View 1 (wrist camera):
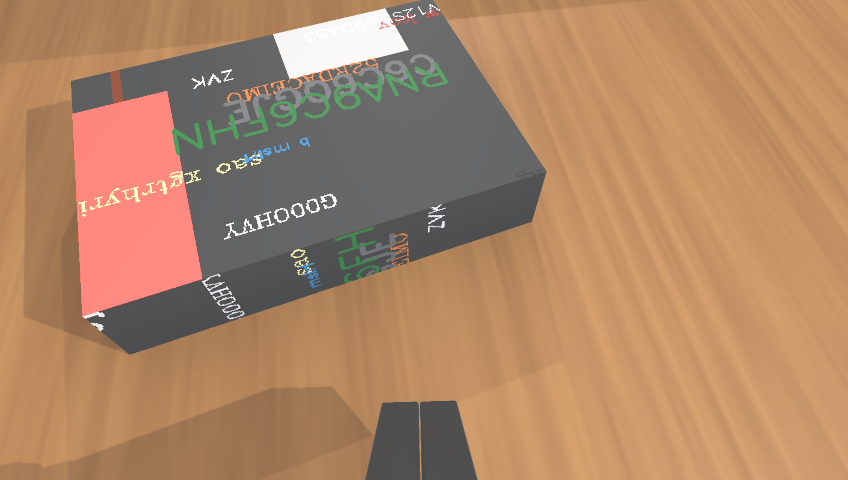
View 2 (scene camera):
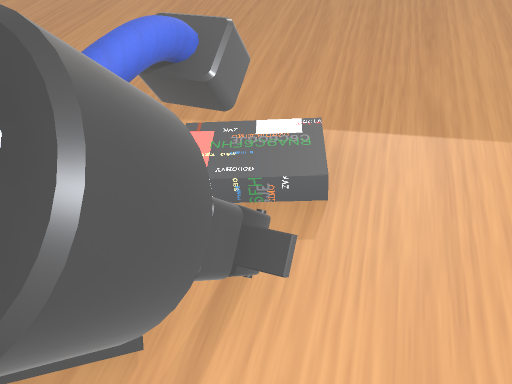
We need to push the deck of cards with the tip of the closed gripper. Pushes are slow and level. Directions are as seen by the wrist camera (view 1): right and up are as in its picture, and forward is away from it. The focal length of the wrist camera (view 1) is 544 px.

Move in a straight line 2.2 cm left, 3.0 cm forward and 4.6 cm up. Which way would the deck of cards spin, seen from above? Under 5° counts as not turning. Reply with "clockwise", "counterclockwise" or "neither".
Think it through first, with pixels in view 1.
The push goes from (420, 461) to (323, 205).
In view 1, it goes mostly up.
The center of mass is at (301, 151).
The push's line passes through the center of mass.
Pushing up, through the center of mass, slides it with almost no turn.
Answer: neither
